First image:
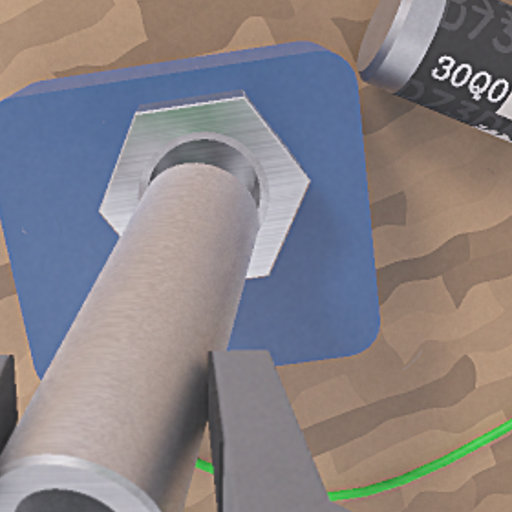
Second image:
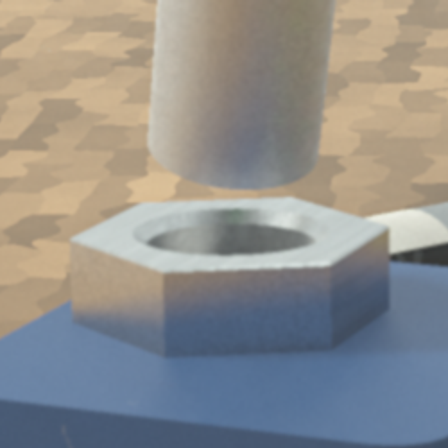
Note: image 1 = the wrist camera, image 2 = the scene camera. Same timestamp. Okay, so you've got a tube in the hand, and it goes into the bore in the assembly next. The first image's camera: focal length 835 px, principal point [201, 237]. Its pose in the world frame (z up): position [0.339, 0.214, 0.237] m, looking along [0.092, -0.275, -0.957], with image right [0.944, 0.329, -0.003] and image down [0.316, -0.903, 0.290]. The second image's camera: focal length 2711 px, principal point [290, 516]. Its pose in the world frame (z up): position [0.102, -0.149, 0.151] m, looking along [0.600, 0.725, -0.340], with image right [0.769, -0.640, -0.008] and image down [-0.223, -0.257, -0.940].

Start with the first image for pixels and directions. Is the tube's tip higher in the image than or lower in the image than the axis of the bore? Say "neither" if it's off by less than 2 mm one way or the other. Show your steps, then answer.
Leading end at [199, 217], bore at [203, 197]
Gap along the axis ≈ 13.3 mm
Pushed straight in, it lands at [199, 202]
Its miss has a component of 5.3 px down in the image
Scale that way ≈ 4.2 px/mm
Offset = 5.3 / 4.2 = 1.3 mm
Answer: neither
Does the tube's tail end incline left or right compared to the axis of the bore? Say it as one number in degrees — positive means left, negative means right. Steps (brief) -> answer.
Leading end at [199, 217]
50 mm back along its center line: [141, 362]
If it were straight, that would be at [198, 302]
The difference has a component of 57.7 px left
At about 6.19 px/mm, that's 57.7 / 6.19 = 9.3 mm
Its tail end leans asin(9.3 / 50) = 11° that way, so its leading end points right
Answer: +11
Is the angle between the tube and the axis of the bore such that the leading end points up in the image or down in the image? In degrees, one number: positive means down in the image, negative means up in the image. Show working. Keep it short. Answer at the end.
Leading end at [199, 217]
50 mm back along its center line: [141, 362]
If it were straight, that would be at [198, 302]
The difference has a component of 65.7 px down in the image
At about 5.72 px/mm, that's 65.7 / 5.72 = 11.5 mm
Its tail end leans asin(11.5 / 50) = 13° that way, so its leading end points up in the image
Answer: -13
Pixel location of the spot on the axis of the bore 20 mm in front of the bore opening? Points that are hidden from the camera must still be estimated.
[203, 220]
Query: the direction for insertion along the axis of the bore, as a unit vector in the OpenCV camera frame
[0.00, -0.29, 0.96]
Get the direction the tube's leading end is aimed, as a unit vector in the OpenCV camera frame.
[0.19, -0.50, 0.85]
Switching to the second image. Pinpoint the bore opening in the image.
[230, 231]
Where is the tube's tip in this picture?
[233, 147]
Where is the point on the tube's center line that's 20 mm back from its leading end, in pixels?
[244, 27]
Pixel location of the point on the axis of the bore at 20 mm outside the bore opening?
[228, 102]
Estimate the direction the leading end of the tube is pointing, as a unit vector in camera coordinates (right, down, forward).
[-0.09, 0.80, 0.59]
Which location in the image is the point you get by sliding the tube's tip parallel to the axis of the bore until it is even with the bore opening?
[234, 233]
